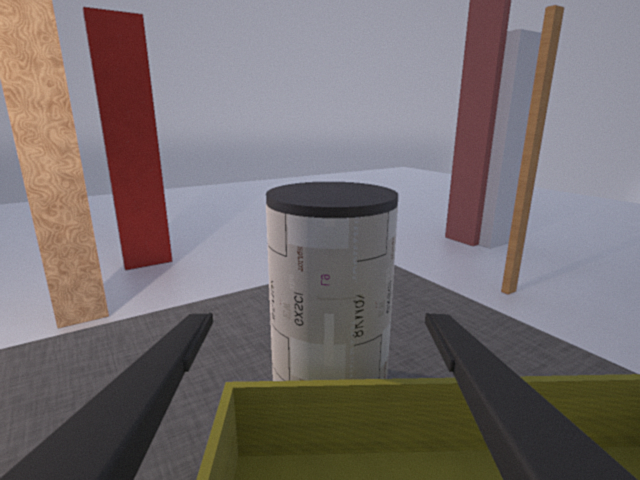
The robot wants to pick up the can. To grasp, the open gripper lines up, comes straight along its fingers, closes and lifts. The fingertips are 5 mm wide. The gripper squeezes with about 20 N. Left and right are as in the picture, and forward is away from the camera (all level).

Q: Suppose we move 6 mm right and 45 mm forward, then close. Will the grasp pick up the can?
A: Yes

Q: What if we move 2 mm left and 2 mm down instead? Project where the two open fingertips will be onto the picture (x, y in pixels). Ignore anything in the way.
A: (207, 321) and (418, 321)

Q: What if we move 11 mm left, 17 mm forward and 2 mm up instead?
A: (197, 295) and (391, 296)

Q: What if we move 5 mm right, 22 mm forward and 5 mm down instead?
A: (235, 303) and (422, 304)

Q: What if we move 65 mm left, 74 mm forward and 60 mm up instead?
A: (120, 152) and (280, 153)
